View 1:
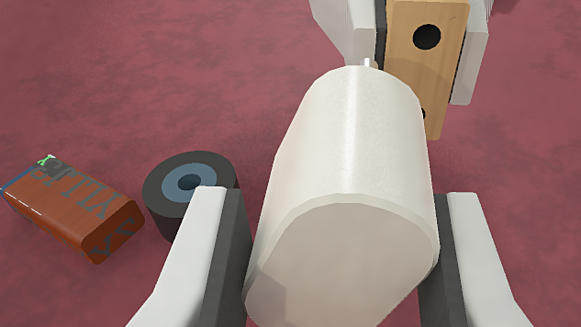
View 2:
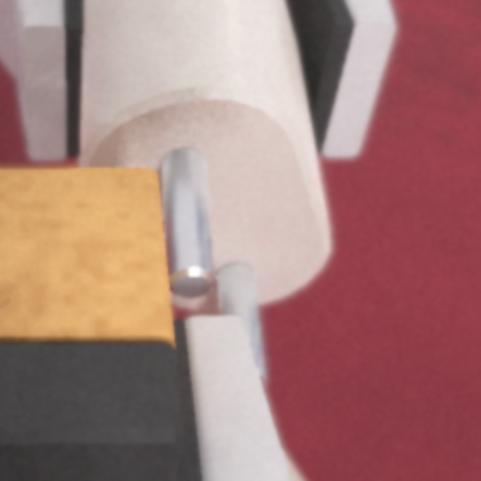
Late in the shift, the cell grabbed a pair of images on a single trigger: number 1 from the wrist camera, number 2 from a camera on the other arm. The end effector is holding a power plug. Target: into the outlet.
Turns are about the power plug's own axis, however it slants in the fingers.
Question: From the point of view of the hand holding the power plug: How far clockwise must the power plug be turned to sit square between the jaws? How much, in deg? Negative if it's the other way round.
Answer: -24

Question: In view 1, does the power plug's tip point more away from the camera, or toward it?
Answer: Away
